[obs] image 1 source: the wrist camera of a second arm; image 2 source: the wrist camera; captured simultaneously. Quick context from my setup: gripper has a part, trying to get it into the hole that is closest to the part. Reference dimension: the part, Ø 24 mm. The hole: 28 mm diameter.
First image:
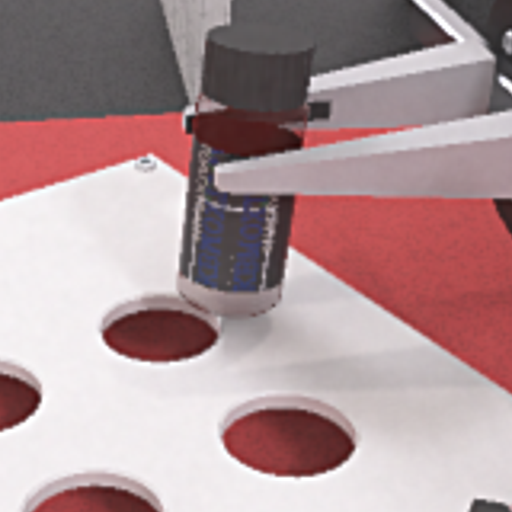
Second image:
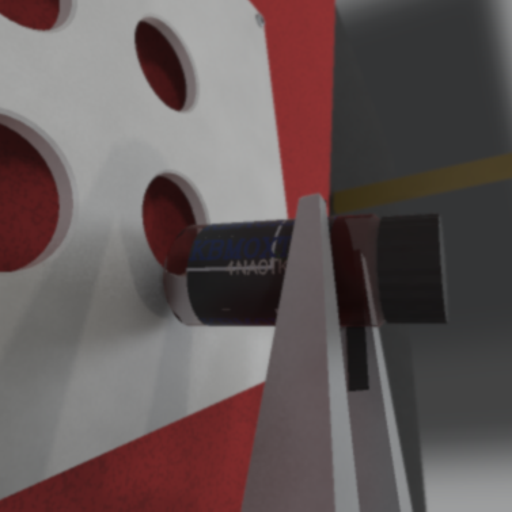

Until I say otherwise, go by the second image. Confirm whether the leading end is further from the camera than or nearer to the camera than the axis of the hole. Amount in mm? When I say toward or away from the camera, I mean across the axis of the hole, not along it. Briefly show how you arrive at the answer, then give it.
The second image: leading end at x=188, y=274, hole at x=180, y=222
The first image: leading end at x=227, y=298, hole at x=159, y=326
Let g be the gap along the axis, d the offset away from the second image's camera, and s the offset downward in the second image
s ≈ 13.3 mm
In the second image it looks -0.8 mm out along the axis: 0.82 g + 0.56 d - 0.04 s = -0.8
In the first image it looks 15.6 mm across the axis (right is positive): -0.71 d + 0.71 s = 15.6
Solving: g = 5.6 mm, d = -8.7 mm
Answer: 8.7 mm nearer
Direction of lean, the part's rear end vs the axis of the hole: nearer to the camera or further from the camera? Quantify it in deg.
1° further
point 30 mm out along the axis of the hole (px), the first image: x=160, y=211
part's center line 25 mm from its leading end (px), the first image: x=240, y=196
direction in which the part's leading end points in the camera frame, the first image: [-0.05, 0.86, 0.50]
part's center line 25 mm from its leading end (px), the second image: x=284, y=271
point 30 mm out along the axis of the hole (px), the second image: x=283, y=200
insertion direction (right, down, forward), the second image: [-0.94, 0.21, 0.27]
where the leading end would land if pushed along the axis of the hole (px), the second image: x=169, y=278
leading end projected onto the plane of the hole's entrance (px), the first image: x=227, y=318
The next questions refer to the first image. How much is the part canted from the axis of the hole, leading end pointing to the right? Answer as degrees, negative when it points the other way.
-5
